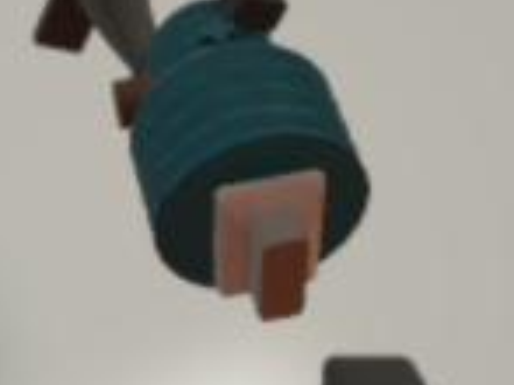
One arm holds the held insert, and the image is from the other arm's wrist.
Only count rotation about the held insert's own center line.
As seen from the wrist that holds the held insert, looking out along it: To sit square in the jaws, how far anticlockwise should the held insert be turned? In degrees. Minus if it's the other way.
27
